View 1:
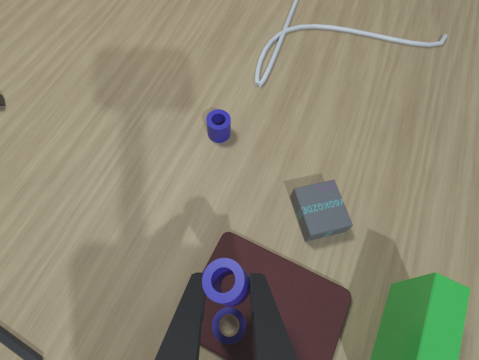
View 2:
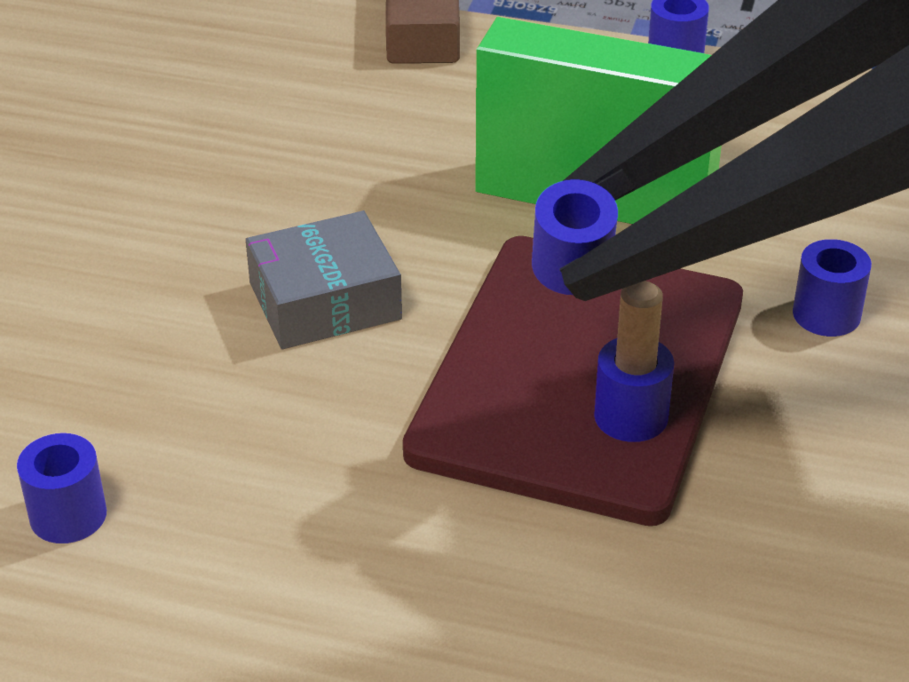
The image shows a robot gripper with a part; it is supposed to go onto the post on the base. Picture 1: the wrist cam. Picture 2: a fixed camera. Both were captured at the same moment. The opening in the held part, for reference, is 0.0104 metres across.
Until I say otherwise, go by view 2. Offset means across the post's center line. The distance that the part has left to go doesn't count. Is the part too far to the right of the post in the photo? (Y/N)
N

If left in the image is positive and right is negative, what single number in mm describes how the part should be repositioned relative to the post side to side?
-16.6 mm

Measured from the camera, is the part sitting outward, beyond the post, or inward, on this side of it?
Inward

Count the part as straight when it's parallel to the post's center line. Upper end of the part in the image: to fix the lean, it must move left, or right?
left

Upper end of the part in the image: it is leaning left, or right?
right

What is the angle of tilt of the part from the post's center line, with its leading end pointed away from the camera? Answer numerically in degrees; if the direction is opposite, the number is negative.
+12.0

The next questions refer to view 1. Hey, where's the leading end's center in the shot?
(231, 285)

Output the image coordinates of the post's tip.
(229, 325)

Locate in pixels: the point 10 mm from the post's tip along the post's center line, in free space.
(229, 325)

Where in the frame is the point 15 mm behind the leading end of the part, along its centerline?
(225, 281)

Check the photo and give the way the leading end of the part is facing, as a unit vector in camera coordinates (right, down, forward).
[0.18, 0.43, 0.89]

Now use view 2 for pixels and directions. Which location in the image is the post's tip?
(642, 290)

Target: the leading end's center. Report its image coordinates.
(571, 264)

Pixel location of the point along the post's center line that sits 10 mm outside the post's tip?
(645, 256)

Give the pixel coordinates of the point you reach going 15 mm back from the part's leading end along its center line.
(575, 221)

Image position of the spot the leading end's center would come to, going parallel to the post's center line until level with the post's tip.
(569, 293)

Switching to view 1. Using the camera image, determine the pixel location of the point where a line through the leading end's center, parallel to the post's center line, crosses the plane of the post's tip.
(231, 287)
